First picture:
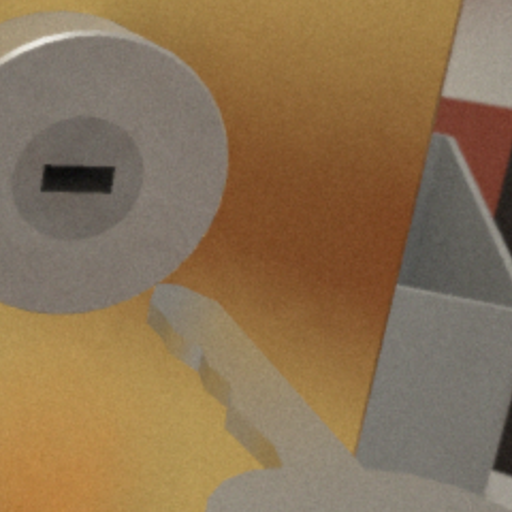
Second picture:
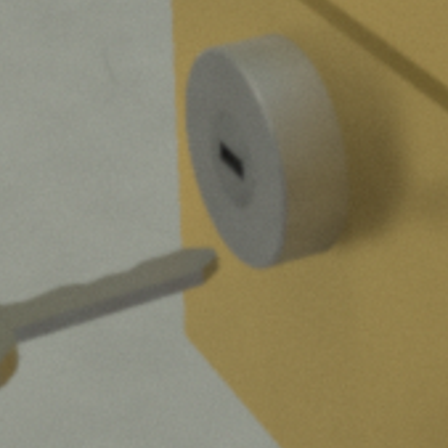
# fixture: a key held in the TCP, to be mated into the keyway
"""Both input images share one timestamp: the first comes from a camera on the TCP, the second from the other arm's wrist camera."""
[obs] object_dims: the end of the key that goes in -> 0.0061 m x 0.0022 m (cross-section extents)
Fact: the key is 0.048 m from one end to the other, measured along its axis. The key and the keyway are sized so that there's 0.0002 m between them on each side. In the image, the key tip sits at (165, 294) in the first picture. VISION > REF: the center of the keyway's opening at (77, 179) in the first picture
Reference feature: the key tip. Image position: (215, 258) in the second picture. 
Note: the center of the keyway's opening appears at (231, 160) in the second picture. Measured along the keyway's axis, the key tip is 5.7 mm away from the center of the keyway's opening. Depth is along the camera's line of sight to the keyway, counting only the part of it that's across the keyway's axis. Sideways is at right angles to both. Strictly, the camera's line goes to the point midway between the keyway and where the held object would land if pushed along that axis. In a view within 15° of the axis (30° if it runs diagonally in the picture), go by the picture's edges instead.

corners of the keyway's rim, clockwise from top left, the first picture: (44, 164), (115, 166), (110, 193), (40, 191)
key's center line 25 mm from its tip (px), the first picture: (310, 474)
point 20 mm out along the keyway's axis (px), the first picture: (178, 269)
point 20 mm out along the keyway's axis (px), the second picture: (79, 198)
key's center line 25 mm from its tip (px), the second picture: (18, 320)
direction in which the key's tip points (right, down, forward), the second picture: [0.89, -0.29, 0.35]
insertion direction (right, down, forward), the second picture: [0.87, -0.25, 0.42]
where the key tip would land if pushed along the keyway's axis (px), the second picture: (258, 246)
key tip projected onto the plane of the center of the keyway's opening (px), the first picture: (137, 268)

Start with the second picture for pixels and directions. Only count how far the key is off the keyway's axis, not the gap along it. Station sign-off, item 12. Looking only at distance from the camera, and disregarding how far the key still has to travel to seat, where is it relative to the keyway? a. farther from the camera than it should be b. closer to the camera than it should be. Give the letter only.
b

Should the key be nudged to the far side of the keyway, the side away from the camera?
Yes

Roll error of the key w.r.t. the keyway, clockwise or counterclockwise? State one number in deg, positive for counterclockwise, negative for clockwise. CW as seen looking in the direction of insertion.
2

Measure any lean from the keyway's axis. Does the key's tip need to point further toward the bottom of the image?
Yes

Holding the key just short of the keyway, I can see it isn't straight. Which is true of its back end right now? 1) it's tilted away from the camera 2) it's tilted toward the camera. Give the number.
1

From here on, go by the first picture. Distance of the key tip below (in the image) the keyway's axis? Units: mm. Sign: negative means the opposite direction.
2
